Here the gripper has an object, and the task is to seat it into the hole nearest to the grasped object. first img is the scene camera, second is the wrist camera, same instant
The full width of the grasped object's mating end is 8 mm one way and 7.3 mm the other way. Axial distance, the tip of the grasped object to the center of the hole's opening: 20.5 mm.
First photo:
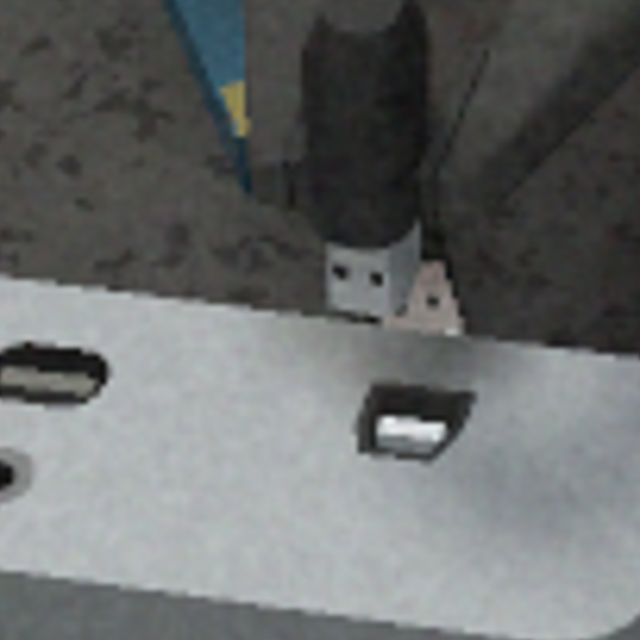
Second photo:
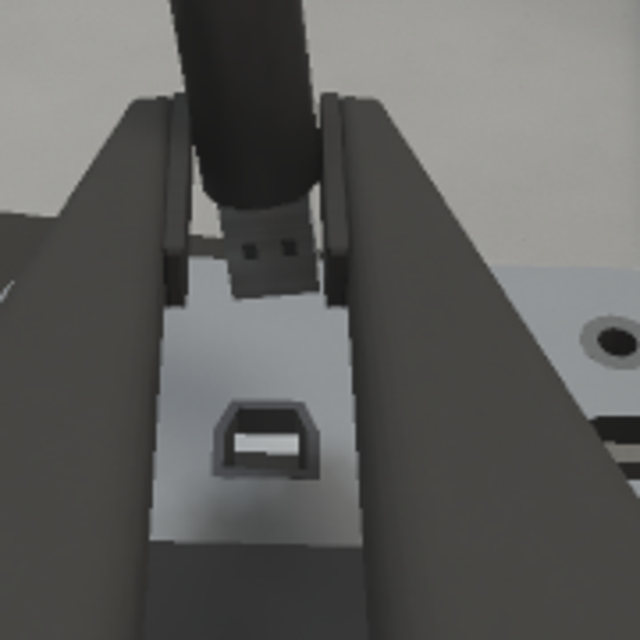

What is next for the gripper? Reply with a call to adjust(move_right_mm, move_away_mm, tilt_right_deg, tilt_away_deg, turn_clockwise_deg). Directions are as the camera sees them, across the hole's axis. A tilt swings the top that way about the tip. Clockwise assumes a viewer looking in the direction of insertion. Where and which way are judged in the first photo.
adjust(1.7, 1.9, -5, 6, 2)
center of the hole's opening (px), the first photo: (410, 422)
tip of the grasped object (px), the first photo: (370, 286)
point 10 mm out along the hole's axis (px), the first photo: (398, 348)
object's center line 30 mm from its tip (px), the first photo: (365, 72)
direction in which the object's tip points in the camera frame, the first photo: [-0.09, 0.73, 0.68]
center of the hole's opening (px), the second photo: (266, 438)
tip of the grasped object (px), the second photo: (276, 272)
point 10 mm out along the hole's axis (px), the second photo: (266, 369)
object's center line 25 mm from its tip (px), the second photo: (243, 43)
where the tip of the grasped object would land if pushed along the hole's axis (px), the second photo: (274, 419)
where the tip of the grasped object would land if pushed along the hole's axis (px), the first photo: (394, 439)

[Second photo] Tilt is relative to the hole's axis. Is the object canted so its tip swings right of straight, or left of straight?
Right
